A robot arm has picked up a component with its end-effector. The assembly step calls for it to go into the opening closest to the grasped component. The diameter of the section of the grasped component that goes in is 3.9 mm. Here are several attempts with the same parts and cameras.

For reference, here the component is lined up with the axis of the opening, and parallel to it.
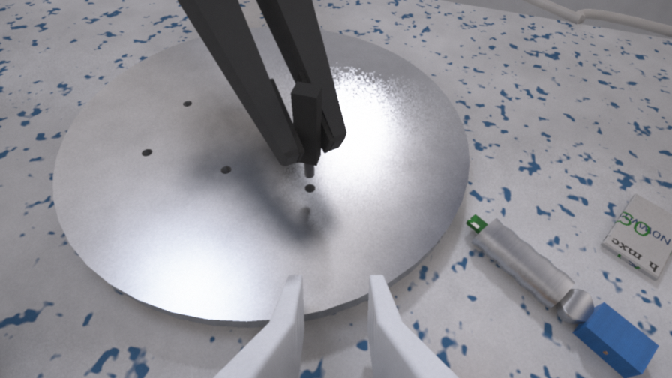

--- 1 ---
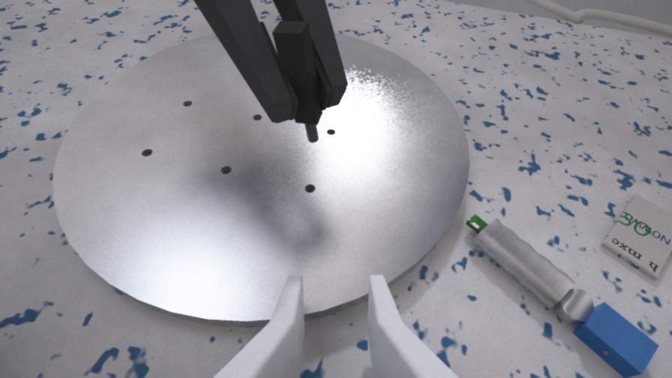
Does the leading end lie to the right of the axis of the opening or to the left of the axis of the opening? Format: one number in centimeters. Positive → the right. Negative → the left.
0.18
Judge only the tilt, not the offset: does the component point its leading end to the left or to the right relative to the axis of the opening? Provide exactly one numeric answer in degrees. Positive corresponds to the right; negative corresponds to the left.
8
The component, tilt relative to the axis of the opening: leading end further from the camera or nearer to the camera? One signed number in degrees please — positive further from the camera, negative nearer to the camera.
-1
